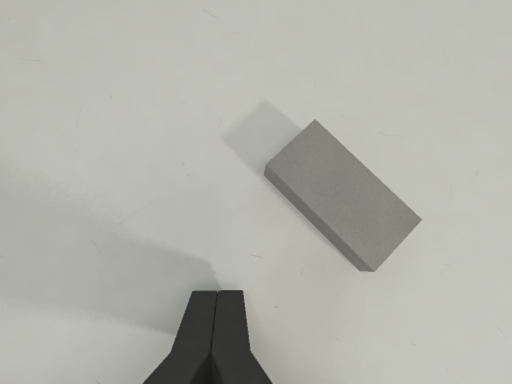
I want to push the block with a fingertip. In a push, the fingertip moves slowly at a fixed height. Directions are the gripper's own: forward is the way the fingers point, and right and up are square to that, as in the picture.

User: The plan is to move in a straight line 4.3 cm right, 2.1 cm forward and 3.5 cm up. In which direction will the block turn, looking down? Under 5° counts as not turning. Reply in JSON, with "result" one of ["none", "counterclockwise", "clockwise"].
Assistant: {"result": "none"}

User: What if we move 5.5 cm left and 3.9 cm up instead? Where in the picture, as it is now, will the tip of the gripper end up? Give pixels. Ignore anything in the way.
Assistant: [48, 220]
